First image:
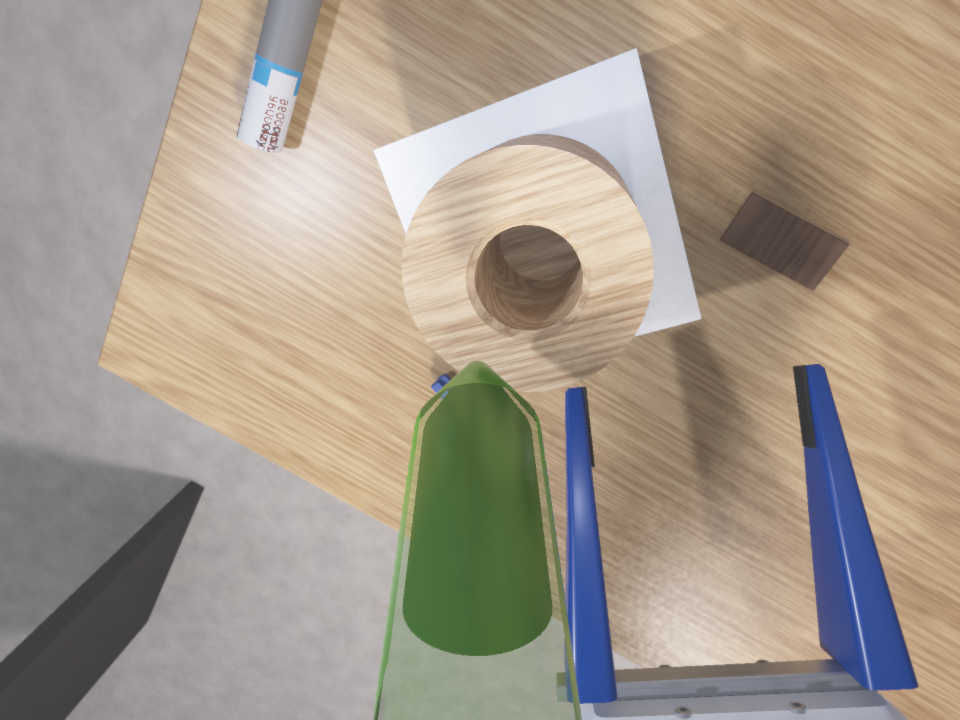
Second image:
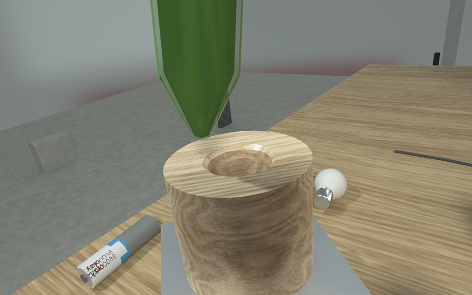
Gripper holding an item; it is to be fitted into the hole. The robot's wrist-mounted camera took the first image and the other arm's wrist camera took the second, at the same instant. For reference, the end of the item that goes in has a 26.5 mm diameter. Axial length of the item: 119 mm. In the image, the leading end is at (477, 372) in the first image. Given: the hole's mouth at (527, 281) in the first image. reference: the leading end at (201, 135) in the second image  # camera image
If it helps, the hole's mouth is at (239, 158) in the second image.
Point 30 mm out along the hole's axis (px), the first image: (514, 319)
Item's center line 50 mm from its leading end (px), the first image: (477, 532)
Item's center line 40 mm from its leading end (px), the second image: (197, 20)
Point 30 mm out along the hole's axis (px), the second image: (231, 90)
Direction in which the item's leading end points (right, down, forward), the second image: [-0.03, 0.82, 0.58]
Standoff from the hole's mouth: 18.6 mm
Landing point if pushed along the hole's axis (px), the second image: (208, 179)
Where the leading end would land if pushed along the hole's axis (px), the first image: (488, 344)

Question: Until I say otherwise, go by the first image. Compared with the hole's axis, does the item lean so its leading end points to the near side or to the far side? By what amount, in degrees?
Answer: Near side, 6.1°

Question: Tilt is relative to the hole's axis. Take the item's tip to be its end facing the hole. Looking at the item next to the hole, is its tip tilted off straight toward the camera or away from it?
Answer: Its tip is tilted off toward the camera.

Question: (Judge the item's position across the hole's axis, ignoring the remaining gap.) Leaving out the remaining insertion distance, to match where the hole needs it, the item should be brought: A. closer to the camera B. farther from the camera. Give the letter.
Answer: A

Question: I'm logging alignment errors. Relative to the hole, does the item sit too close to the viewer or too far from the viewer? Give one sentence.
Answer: It sits too far from the viewer.

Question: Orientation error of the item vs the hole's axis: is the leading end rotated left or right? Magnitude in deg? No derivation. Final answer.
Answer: Left, 11.8°

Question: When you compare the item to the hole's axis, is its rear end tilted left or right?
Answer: Right

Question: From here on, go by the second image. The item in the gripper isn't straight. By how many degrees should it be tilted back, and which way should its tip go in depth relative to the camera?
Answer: 11.3°, tip toward the camera
